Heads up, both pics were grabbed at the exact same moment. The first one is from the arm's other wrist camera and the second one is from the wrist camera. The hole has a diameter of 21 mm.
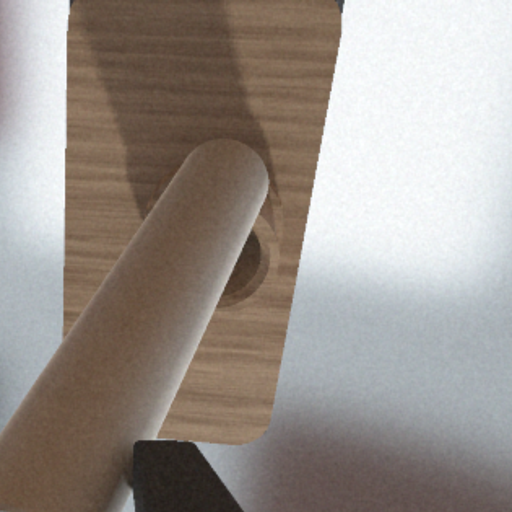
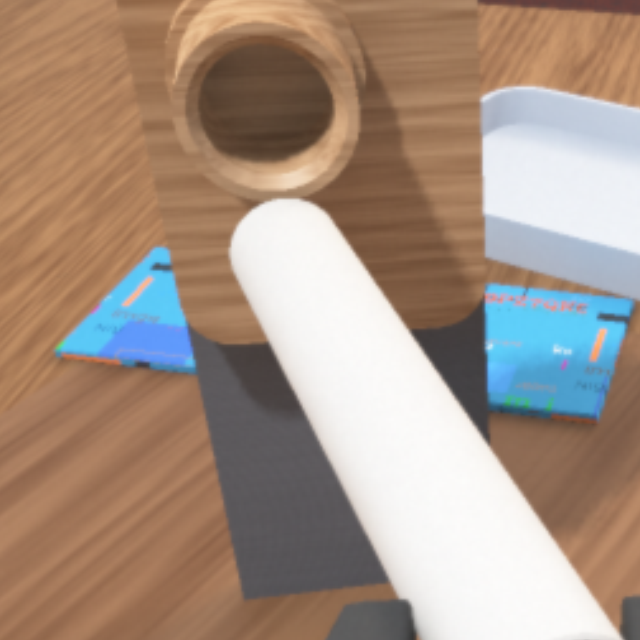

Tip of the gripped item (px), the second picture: (286, 251)
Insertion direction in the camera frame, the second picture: [-0.19, -0.62, 0.76]
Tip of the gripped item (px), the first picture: (223, 182)

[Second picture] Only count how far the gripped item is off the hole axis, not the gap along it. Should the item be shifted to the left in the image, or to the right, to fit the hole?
It should be shifted to the left.

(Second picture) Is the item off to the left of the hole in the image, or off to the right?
It's off to the right.
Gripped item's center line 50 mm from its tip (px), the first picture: (156, 301)
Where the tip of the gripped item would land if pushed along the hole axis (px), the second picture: (285, 236)
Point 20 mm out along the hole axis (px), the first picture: (213, 304)
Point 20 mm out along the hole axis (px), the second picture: (268, 169)
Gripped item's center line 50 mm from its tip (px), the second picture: (376, 403)

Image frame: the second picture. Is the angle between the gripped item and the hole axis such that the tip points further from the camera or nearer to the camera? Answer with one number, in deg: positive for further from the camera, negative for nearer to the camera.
+3

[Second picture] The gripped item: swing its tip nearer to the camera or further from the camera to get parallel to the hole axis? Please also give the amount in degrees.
Nearer, 3°
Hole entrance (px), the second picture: (267, 116)
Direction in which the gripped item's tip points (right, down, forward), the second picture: [-0.41, -0.56, 0.72]
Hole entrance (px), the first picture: (213, 260)
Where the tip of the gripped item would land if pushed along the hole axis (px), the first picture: (223, 171)

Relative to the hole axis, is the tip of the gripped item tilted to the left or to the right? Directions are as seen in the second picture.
Left

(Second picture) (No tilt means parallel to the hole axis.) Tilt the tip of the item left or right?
Right

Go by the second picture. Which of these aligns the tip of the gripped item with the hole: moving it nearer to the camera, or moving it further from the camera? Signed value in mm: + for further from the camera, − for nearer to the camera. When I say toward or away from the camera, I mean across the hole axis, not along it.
-20.3

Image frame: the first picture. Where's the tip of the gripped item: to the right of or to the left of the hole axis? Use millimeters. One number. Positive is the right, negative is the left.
+2.6

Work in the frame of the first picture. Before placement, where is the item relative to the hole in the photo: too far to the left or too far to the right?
It's too far to the right.

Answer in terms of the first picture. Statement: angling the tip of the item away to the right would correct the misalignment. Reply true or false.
false

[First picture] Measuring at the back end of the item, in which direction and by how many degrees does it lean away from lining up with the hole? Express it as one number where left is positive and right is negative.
+13°

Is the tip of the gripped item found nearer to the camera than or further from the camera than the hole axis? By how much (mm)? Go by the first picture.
Nearer, 20.3 mm

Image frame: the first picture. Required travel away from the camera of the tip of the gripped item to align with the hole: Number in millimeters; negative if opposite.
+20.3
